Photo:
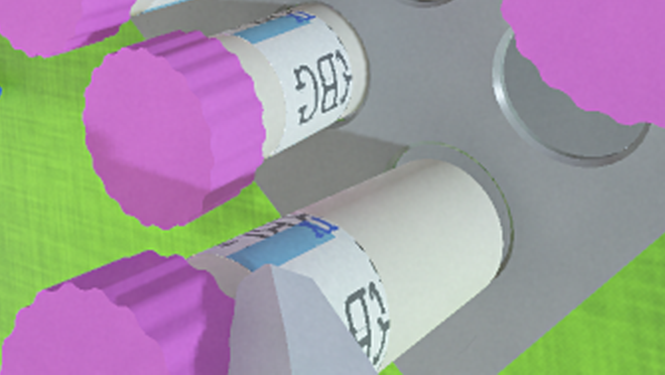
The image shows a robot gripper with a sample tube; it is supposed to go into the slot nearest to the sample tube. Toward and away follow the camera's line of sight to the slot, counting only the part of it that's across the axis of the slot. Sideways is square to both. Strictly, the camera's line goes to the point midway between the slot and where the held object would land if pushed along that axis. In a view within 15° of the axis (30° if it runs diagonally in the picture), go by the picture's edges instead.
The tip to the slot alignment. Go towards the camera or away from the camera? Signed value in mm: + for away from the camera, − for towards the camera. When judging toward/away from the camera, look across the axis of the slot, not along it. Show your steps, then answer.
Tip at [440, 226], slot at [443, 213]
Gap along the axis ≈ 4.1 mm
Pushed straight in, it lands at [451, 216]
Its miss has a component of 4.7 px towards the camera
Scale that way ≈ 5.22 px/mm
Offset = 4.7 / 5.22 = 0.9 mm
So: 0.9

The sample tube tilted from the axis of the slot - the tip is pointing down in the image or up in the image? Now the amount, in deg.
4 degrees down

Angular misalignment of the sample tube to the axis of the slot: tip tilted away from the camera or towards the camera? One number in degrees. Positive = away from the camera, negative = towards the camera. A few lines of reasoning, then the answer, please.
If it were straight, the sample tube would be seen about 35° from end-on
It's seen about 28° from end-on
Its rear end leans 35 - 28 = 7° towards the camera, so its tip points away from the camera
So: 7
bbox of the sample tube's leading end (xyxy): [386, 164, 498, 289]
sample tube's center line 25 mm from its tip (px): [364, 271]
